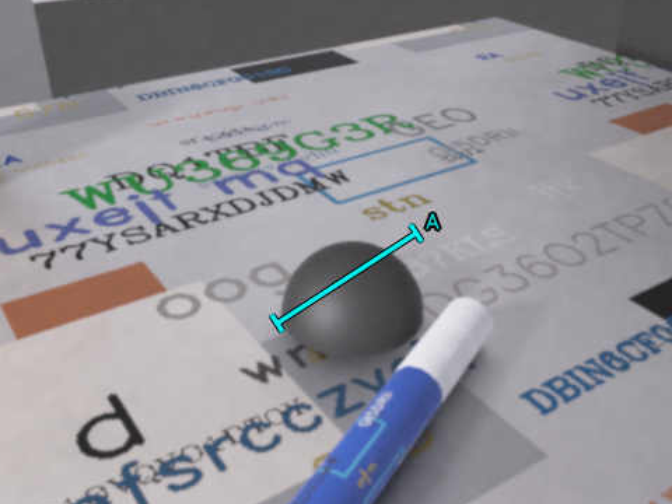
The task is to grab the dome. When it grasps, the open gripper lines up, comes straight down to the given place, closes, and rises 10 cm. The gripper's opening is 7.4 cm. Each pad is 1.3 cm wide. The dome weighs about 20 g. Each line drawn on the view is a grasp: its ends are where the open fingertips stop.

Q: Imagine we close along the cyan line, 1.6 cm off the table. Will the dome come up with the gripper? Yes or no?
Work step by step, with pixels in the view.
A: Open fingertips: (277, 323) and (416, 233)
Way in: clear.
The fingers overlap it by 0.9 cm from their tips.
They meet a corner or a slope.
That's too steep for friction to hold.
Answer: No
